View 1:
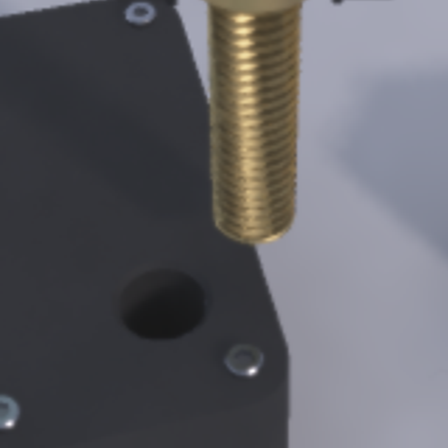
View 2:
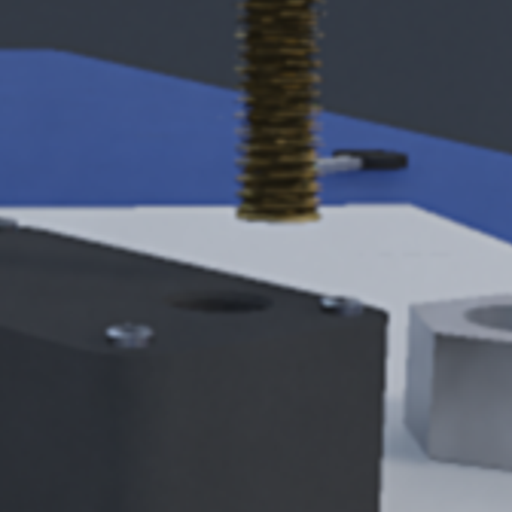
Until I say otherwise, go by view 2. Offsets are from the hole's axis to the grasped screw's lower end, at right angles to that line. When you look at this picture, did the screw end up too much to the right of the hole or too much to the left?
right
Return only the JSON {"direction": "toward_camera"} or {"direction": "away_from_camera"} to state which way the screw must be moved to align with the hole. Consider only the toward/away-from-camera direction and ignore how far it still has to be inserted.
{"direction": "toward_camera"}
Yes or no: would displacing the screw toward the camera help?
Yes
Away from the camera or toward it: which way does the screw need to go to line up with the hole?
toward
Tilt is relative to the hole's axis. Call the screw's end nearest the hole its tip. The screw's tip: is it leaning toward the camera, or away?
toward
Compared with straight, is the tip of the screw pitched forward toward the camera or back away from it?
The tip is pitched forward toward the camera.
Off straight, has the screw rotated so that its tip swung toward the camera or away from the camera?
Toward the camera
